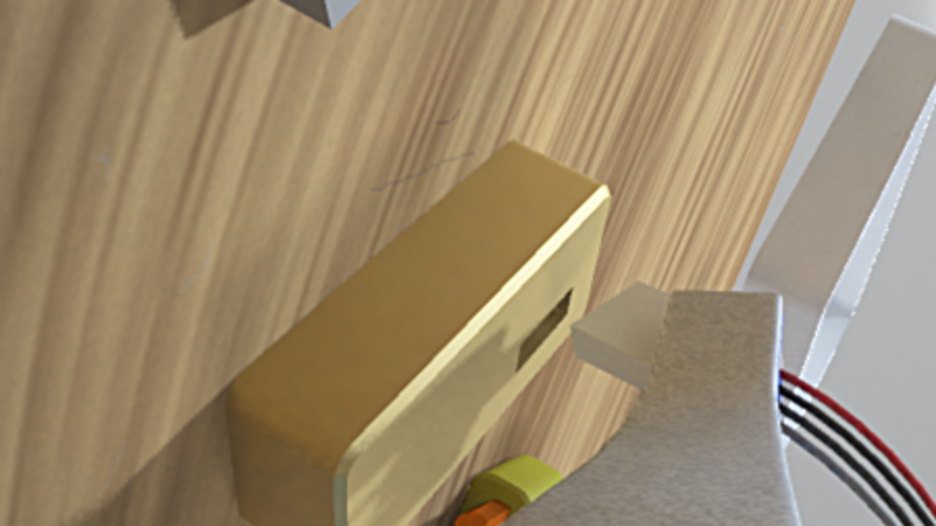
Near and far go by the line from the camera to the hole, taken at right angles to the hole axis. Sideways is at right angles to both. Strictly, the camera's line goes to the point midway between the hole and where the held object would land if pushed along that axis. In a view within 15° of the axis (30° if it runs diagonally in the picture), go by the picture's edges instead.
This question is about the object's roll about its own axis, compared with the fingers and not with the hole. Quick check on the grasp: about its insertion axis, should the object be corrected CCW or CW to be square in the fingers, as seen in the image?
CW

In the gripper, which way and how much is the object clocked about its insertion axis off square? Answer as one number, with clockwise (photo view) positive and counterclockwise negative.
-5°

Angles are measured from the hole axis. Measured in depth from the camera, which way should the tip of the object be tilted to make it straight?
Toward the camera

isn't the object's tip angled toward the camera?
no

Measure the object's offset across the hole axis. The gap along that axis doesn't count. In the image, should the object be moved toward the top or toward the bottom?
Bottom

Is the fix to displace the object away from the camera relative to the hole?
No

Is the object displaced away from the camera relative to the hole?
Yes
